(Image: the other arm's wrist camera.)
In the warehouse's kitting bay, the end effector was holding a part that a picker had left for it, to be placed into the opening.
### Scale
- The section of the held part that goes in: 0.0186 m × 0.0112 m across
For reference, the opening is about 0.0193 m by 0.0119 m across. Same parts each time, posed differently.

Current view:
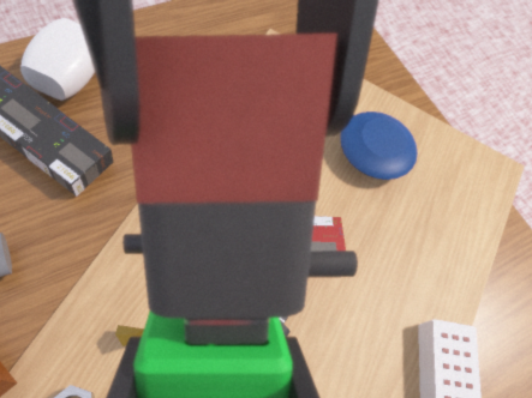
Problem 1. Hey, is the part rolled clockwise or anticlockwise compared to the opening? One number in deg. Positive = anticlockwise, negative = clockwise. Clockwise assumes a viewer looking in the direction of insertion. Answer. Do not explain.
0
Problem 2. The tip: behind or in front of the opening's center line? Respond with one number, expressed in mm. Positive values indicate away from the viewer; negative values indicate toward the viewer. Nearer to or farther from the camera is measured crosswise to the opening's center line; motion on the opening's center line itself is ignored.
0.0

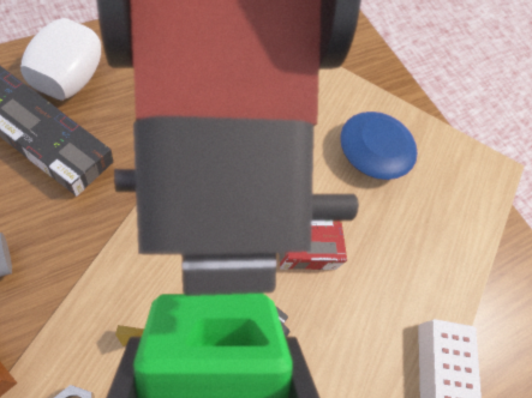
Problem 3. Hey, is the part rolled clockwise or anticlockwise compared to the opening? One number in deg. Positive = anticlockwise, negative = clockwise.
9
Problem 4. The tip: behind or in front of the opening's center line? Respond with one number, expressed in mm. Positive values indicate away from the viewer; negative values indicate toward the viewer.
-5.5

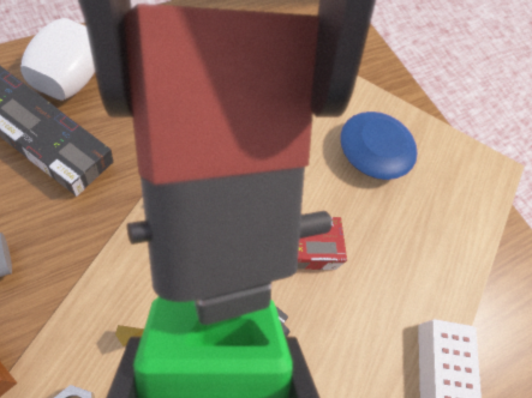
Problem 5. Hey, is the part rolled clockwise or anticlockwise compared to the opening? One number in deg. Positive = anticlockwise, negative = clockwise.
25
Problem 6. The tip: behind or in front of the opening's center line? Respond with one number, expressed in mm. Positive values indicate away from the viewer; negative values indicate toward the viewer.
4.5

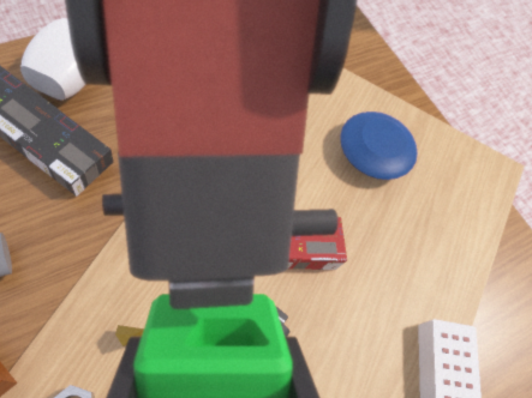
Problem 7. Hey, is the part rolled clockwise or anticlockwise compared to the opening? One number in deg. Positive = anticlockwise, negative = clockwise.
8
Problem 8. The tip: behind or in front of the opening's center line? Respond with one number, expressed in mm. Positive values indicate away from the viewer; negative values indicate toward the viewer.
2.2

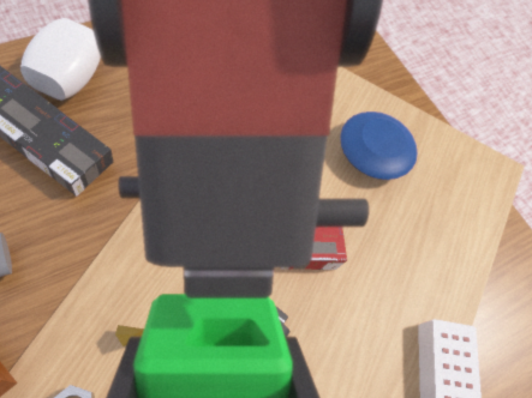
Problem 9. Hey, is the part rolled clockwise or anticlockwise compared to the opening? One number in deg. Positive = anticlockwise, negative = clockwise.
0
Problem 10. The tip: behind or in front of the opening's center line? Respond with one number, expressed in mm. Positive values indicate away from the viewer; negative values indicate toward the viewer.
0.0

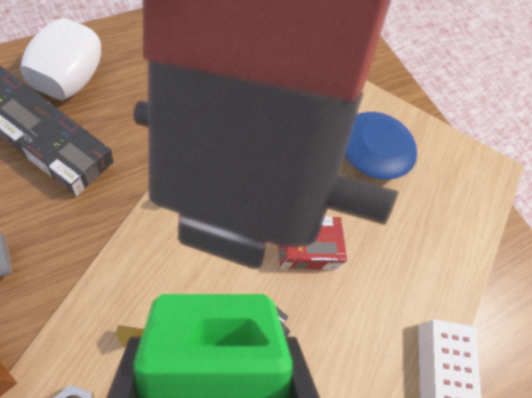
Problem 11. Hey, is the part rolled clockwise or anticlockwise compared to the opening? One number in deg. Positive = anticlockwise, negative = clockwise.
-25
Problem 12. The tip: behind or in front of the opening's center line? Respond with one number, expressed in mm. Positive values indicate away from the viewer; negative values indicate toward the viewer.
-0.2

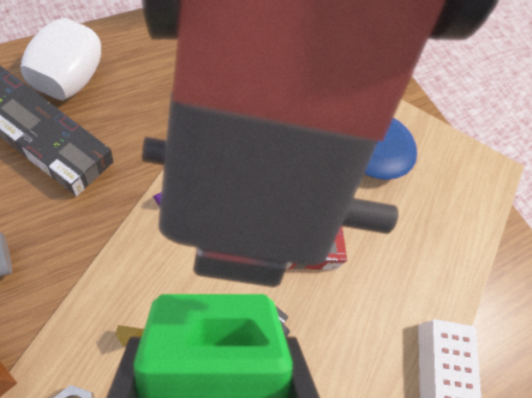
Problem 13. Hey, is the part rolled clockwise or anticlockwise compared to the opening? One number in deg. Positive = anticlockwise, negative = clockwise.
0
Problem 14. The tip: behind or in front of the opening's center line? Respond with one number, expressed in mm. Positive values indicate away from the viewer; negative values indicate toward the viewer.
0.2

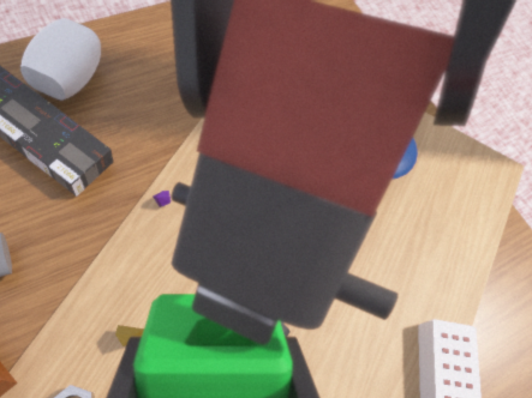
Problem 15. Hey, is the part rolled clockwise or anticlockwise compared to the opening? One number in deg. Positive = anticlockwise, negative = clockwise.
-23
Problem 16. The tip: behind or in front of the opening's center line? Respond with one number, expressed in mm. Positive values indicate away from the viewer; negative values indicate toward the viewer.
-2.0
